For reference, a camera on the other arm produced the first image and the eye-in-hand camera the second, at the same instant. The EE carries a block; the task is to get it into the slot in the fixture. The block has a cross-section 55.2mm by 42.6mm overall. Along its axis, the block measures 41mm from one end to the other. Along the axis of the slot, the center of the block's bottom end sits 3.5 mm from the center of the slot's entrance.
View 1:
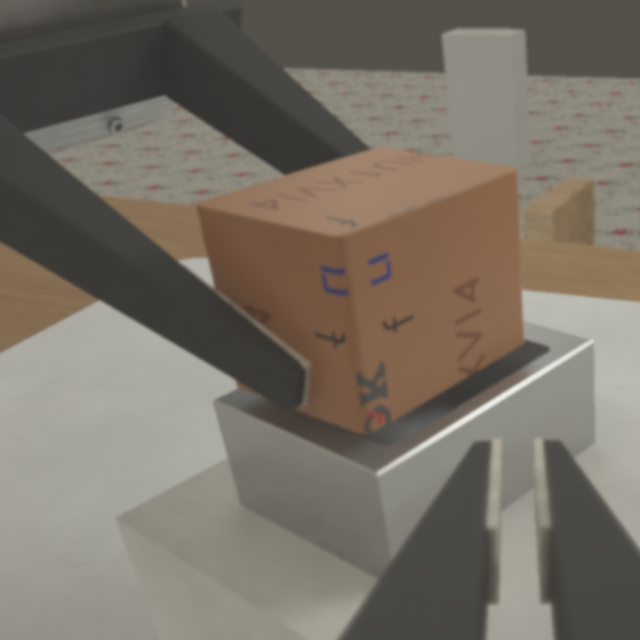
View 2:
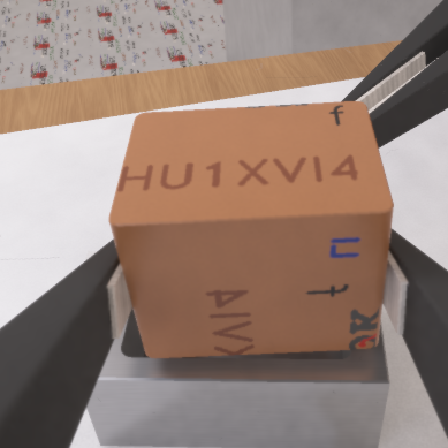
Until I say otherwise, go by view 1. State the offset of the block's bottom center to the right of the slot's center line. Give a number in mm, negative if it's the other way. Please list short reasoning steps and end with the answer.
Bottom at [385, 363], slot at [410, 369]
Gap along the axis ≈ 3.5 mm
Pushed straight in, it lands at [387, 376]
Its miss has a component of 23.9 px to the left
Scale that way ≈ 4.26 px/mm
Offset = 23.9 / 4.26 = 5.6 mm
=> -5.6
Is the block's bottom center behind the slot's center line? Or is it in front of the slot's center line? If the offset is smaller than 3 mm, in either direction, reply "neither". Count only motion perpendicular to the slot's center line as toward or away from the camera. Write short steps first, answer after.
View 1: bottom at [385, 363], slot at [410, 369]
View 2: bottom at [260, 289], slot at [239, 292]
Let g be the gap along the axis, d the offset away from view 1's camera, and s the offset to the right in view 1
s ≈ -5.6 mm
In view 1 it looks 2.2 mm out along the axis: 0.9 g + 0.44 d + 0.01 s = 2.2
In view 2 it looks 0.5 mm out along the axis: 0.7 g - 0.49 d + 0.52 s = 0.5
Solving: g = 3.5 mm, d = -2.0 mm
=> neither
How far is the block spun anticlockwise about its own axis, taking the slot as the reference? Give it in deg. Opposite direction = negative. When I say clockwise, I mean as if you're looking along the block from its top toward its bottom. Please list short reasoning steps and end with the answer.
Across its bottom, its midline runs from [295, 410] to [460, 323]
Matched to the slot, that would run from [291, 408] to [464, 324]
So it's rolled about 3° anticlockwise
=> 3
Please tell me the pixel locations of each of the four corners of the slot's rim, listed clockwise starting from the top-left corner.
[257, 392], [426, 309], [555, 348], [388, 448]
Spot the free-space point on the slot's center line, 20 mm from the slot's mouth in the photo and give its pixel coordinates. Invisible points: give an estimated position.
[399, 290]
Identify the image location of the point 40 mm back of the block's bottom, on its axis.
[362, 189]
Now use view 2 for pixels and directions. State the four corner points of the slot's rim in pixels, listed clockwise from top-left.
[148, 238], [341, 238], [352, 359], [118, 357]
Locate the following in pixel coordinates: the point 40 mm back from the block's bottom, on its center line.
[250, 159]
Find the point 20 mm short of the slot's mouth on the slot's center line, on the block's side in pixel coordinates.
[235, 235]
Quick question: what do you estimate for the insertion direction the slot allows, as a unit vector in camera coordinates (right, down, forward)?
[0.03, 0.74, 0.68]
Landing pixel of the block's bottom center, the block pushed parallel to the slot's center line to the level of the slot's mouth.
[260, 298]
